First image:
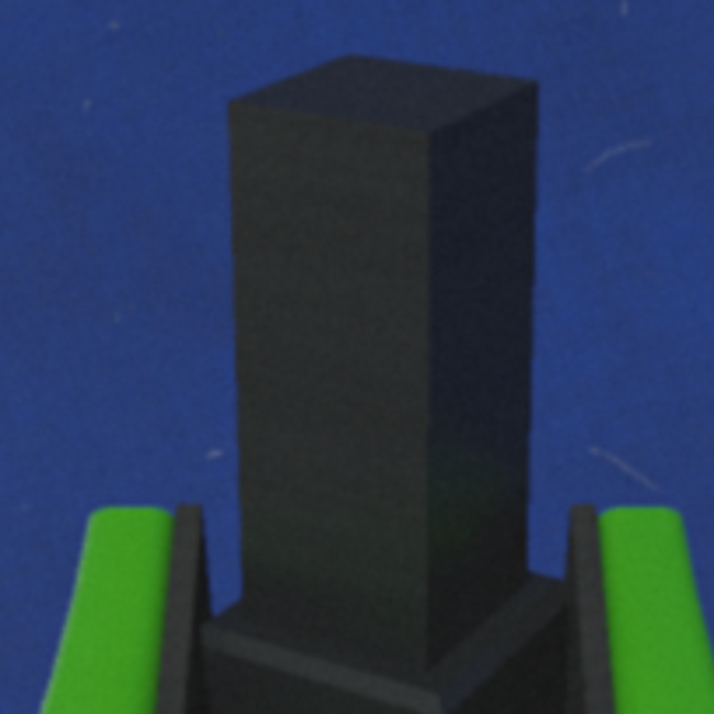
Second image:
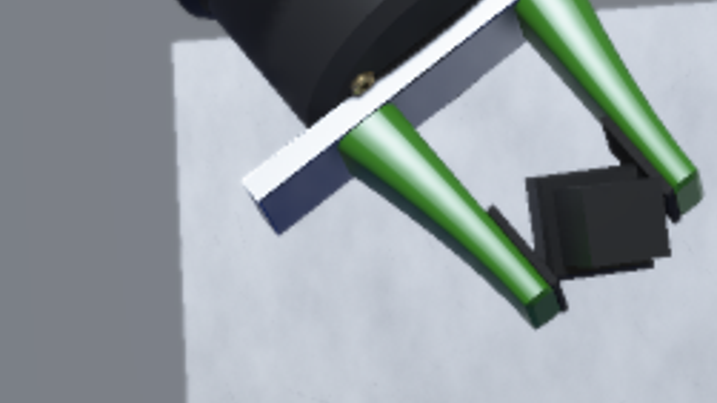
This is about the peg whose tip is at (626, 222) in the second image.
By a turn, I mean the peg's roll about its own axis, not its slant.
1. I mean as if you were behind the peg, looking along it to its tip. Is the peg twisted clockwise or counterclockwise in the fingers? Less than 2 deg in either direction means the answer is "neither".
Counterclockwise

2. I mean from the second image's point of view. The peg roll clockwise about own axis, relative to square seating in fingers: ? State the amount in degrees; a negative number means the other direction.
+30

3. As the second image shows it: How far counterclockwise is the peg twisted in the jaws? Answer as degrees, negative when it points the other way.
-30
